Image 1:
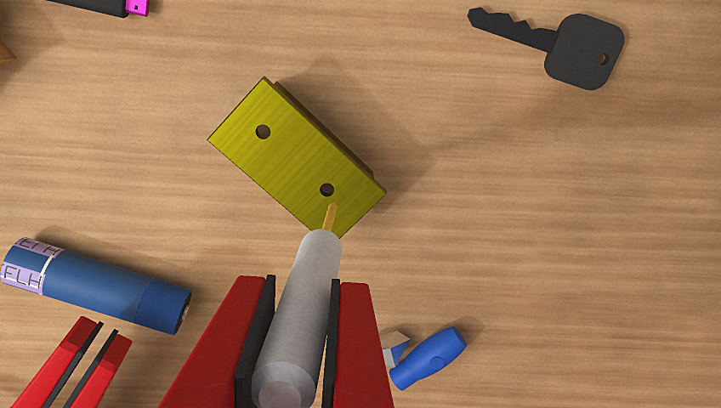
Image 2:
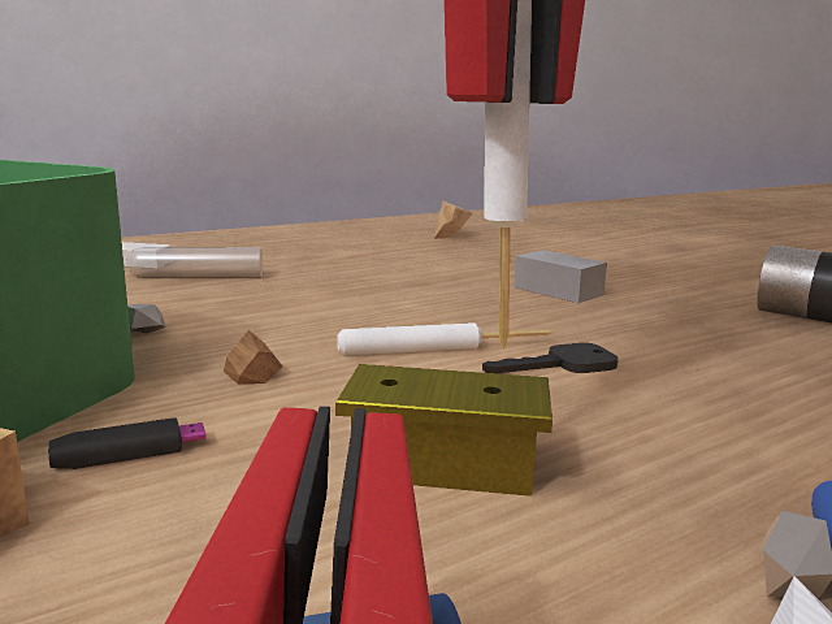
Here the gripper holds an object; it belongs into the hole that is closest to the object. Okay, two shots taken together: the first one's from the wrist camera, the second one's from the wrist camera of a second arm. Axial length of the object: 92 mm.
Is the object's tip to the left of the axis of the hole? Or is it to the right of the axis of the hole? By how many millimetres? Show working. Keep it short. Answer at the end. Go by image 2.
Tip at [503, 349], hole at [492, 390]
Gap along the axis ≈ 11.3 mm
Pushed straight in, it lands at [501, 388]
Its miss has a component of 8.8 px to the right
Scale that way ≈ 3.74 px/mm
Offset = 8.8 / 3.74 = 2.4 mm
Answer: 2.4 mm right
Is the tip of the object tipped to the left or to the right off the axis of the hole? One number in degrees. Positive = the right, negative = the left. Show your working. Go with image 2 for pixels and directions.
Tip at [503, 349]
50 mm back along its center line: [506, 157]
If it were straight, that would be at [515, 157]
The difference has a component of 9.1 px to the left
At about 4.11 px/mm, that's 9.1 / 4.11 = 2.2 mm
Its back end leans asin(2.2 / 50) = 3° that way, so its tip points to the right
Answer: 3
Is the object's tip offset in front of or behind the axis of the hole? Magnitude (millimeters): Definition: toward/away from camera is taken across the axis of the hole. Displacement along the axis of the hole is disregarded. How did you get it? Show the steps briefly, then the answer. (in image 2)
Image 2: tip at [503, 349], hole at [492, 390]
Image 1: tip at [334, 202], hole at [327, 189]
Let g be the gap along the axis, d the offset away from image 2's camera, and s the offset to the right in image 2
s ≈ 2.3 mm
In image 2 it looks 11.0 mm out along the axis: 0.92 g + 0.38 d = 11.0
In image 1 it looks 3.7 mm out along the axis: 0.32 g - 0.78 d + 0.54 s = 3.7
Solving: g = 11.3 mm, d = 1.5 mm
Answer: 1.5 mm behind
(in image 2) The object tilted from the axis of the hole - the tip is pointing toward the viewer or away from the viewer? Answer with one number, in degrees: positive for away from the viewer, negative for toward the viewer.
2
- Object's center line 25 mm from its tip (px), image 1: [325, 233]
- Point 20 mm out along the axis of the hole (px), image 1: [323, 210]
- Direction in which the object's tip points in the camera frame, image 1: [0.04, -0.33, 0.94]
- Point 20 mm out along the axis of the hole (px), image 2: [496, 319]
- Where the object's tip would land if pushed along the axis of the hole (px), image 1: [335, 191]
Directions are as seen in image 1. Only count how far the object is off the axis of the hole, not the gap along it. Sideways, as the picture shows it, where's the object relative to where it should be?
Too far right
